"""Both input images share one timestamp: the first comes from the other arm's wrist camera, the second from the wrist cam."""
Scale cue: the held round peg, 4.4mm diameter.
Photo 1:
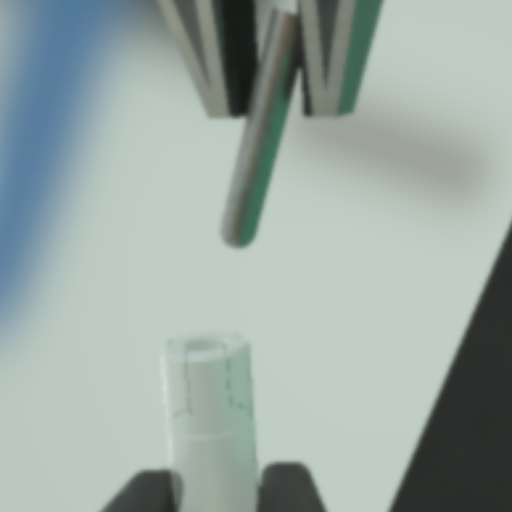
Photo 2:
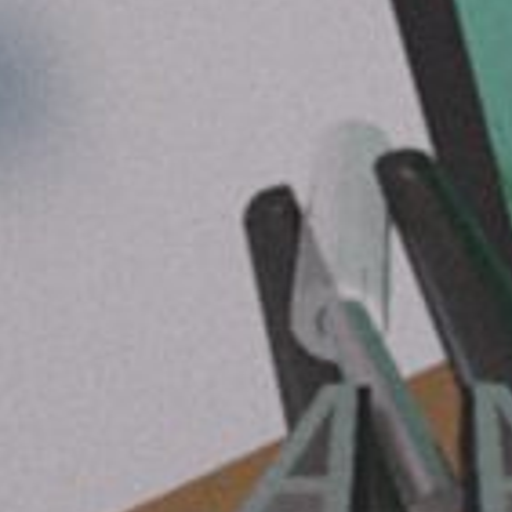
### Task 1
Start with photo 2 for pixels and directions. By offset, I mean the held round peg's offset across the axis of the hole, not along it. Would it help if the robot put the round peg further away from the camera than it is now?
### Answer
Yes
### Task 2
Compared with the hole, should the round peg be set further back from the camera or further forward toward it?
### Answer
Further back
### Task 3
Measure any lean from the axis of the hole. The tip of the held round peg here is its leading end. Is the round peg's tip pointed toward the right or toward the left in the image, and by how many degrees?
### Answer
Toward the left, 19°
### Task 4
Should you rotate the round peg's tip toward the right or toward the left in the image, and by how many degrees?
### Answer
Toward the right, 19°
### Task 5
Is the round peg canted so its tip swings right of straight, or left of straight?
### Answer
Left
